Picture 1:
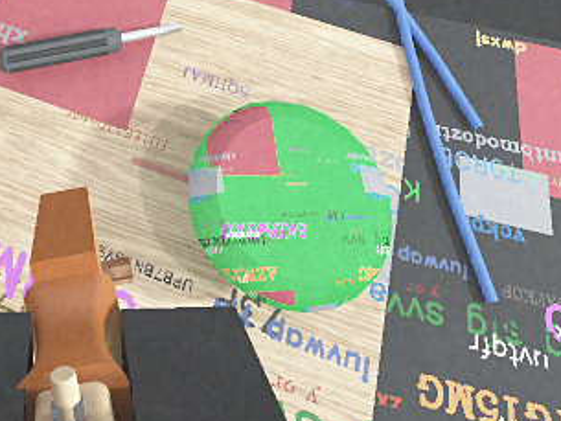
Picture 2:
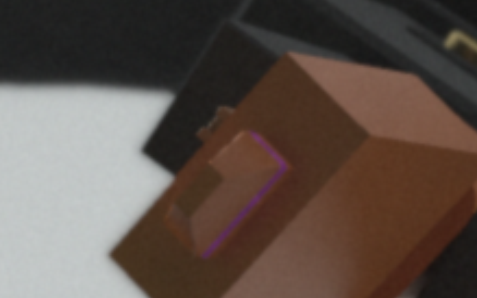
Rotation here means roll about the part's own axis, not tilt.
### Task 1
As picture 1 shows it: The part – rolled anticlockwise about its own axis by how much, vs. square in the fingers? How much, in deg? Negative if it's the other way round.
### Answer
9
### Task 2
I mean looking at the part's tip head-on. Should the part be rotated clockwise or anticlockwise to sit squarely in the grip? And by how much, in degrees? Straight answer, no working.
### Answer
9 degrees anticlockwise
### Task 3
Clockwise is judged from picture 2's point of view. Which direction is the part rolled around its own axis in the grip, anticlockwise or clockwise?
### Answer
clockwise
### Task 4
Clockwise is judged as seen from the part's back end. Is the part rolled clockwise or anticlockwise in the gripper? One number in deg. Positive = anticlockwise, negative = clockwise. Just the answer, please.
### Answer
9
